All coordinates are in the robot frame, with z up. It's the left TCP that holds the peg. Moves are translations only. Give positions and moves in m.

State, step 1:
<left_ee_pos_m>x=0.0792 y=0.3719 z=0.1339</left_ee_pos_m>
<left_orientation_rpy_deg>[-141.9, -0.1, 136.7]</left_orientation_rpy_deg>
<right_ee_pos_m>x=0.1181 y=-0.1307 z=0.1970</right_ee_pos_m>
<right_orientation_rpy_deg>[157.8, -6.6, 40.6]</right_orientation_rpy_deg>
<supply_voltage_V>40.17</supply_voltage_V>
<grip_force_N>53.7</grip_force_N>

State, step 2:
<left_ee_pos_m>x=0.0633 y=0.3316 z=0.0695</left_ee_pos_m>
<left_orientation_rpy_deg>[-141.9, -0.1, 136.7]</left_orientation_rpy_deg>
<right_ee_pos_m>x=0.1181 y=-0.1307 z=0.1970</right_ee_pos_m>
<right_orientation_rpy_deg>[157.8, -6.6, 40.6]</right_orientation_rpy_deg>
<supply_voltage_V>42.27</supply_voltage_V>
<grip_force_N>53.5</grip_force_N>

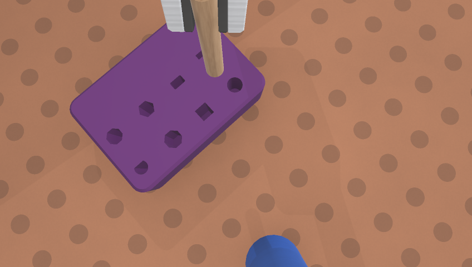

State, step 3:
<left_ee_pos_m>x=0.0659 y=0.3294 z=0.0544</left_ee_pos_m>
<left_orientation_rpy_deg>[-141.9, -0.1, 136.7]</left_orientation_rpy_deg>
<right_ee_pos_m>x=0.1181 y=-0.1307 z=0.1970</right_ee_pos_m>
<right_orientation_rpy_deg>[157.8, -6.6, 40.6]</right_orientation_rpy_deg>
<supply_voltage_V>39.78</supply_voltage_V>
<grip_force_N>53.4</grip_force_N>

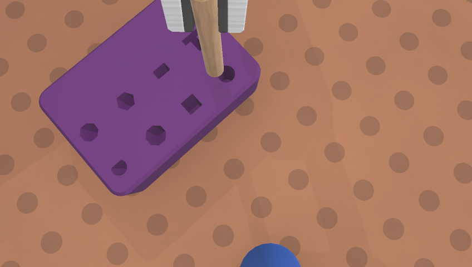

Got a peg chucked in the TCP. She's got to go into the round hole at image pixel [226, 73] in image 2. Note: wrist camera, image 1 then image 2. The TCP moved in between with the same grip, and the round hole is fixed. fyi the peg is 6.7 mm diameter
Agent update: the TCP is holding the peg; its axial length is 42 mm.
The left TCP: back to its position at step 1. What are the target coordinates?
x=0.0792 y=0.3719 z=0.1339

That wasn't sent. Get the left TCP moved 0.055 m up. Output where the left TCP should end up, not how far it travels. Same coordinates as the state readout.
x=0.0659 y=0.3294 z=0.1094
